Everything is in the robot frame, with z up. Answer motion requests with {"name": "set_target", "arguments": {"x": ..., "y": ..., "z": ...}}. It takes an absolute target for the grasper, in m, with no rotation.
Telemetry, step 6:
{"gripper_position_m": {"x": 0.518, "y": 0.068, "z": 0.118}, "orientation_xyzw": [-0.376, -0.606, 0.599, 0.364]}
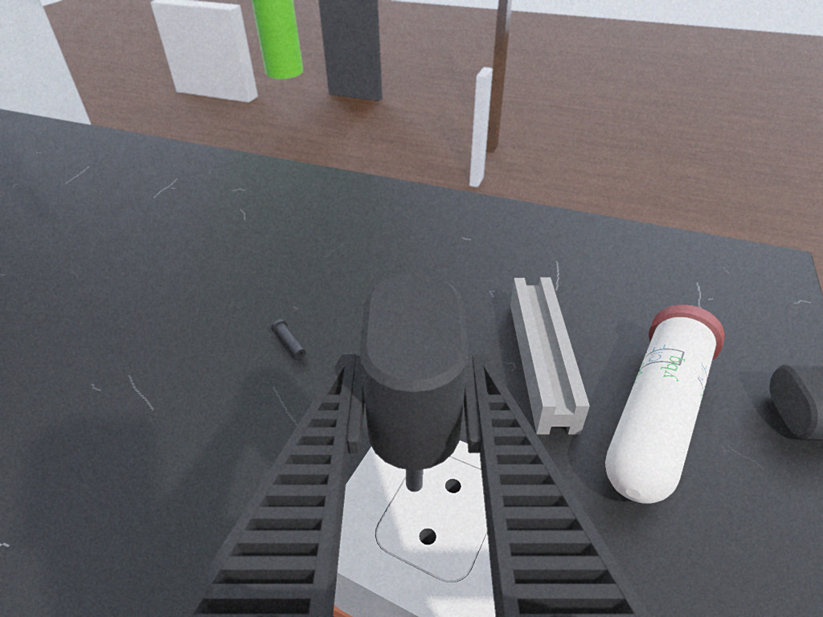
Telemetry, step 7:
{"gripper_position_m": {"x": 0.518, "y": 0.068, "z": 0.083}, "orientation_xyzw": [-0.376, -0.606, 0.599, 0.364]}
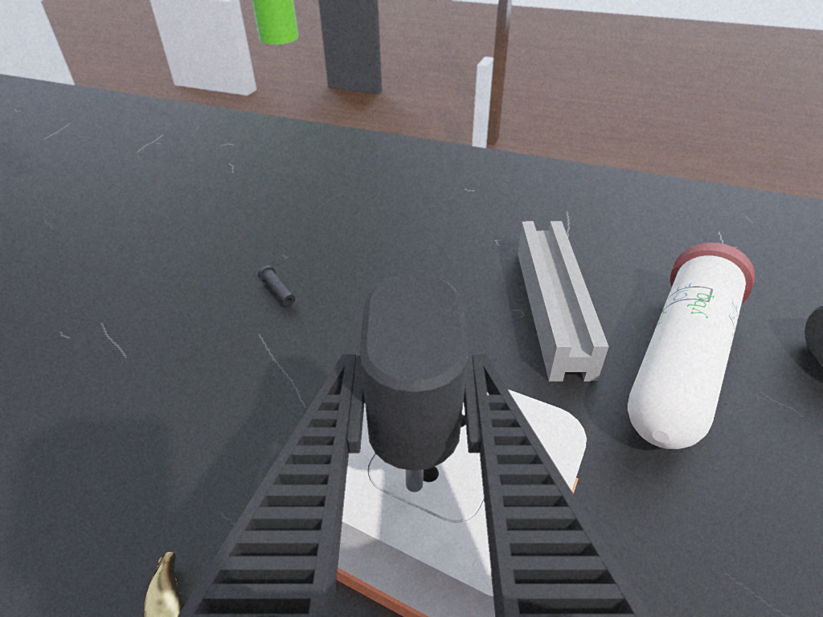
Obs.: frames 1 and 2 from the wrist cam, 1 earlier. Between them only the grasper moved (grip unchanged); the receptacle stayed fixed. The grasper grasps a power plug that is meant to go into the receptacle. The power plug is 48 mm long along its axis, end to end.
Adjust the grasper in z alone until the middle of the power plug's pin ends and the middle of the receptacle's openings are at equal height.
{"name": "set_target", "arguments": {"x": 0.518, "y": 0.068, "z": 0.080}}
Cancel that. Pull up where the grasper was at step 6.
{"x": 0.518, "y": 0.068, "z": 0.118}
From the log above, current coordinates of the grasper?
{"x": 0.518, "y": 0.068, "z": 0.083}
